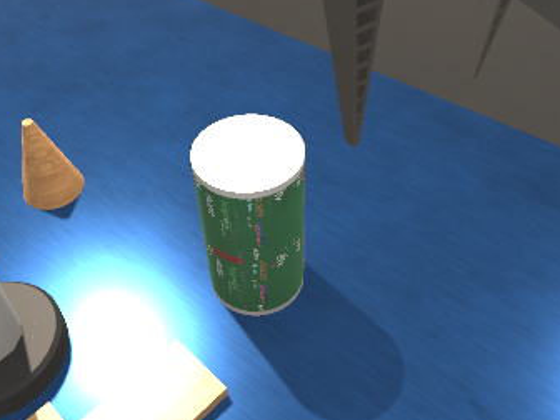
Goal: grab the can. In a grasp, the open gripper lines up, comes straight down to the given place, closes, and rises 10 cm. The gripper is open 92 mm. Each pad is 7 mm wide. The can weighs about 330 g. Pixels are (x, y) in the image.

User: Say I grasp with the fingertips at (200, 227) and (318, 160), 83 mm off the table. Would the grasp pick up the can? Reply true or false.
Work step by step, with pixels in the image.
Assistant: Way in: clear.
The fingers overlap it by 39 mm from their tips.
Width at the pads: 65 mm
Once gripped, the pads press on it head-on.
Weight: about 330 g
Center of mass: (253, 220), 2 mm horizontally from the middle of where it's gripped
The pads can hold that.
Answer: true
